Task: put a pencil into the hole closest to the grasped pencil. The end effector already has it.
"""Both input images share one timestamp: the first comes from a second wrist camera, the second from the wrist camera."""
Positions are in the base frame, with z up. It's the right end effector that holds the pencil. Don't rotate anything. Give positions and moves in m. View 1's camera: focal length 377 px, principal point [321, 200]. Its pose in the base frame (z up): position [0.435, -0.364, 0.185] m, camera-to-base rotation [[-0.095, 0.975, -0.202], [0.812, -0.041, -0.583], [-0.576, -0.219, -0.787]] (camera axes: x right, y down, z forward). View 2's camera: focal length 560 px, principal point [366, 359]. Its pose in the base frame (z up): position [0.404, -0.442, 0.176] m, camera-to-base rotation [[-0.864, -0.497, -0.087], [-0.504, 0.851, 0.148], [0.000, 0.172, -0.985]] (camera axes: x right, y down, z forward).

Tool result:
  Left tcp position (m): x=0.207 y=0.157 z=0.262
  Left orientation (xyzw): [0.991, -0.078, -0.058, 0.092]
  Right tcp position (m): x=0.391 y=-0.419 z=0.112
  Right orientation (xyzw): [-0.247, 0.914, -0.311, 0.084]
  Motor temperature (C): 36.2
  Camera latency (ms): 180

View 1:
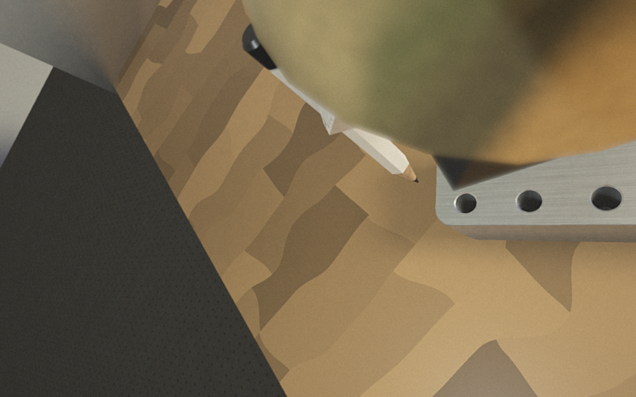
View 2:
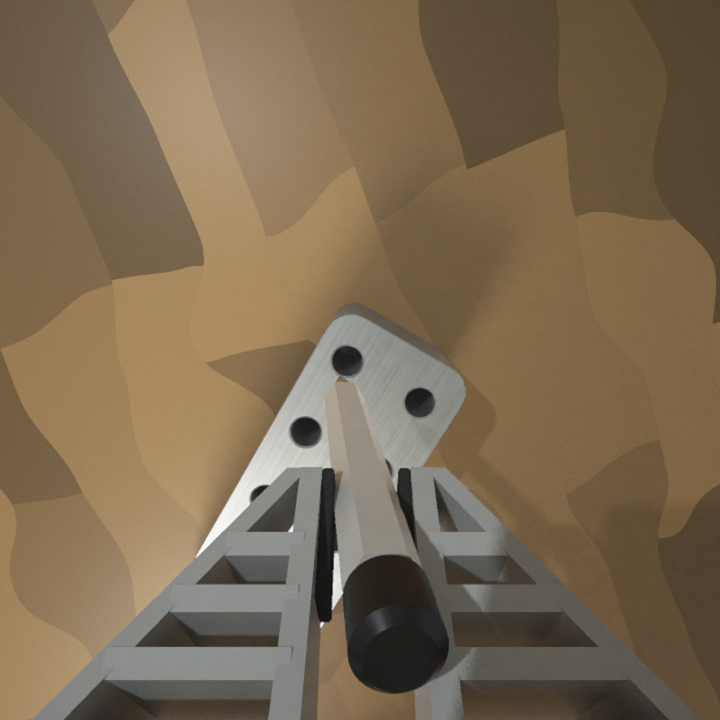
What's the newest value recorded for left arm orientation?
[0.991, -0.078, -0.058, 0.092]

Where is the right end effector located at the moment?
x=0.391 y=-0.419 z=0.112

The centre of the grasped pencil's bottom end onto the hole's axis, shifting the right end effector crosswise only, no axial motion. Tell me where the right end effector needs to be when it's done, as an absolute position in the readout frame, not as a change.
x=0.389 y=-0.415 z=0.112

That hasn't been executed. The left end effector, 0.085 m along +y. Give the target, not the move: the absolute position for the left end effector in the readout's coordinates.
x=0.207 y=0.242 z=0.262
